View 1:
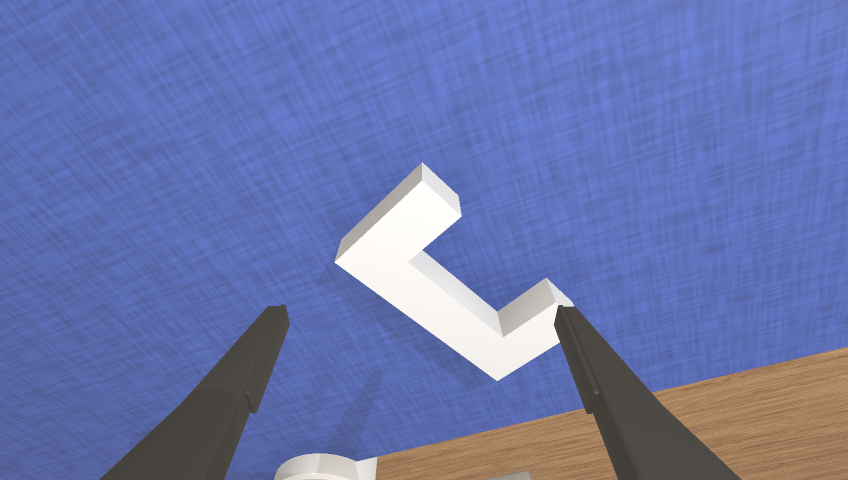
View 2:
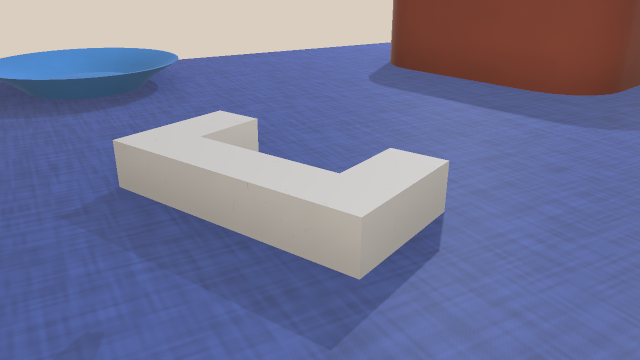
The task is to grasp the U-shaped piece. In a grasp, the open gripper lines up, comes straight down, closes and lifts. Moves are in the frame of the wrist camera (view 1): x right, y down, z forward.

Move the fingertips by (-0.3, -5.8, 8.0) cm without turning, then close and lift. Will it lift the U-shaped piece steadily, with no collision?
No

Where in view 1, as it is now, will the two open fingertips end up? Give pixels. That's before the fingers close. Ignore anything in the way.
(331, 175) and (501, 175)

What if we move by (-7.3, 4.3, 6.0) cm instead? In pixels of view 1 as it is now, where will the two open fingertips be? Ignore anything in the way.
(173, 383) and (361, 383)

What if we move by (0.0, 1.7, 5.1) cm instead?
(324, 331) and (520, 332)

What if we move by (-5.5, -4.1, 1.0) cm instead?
(141, 194) and (391, 194)
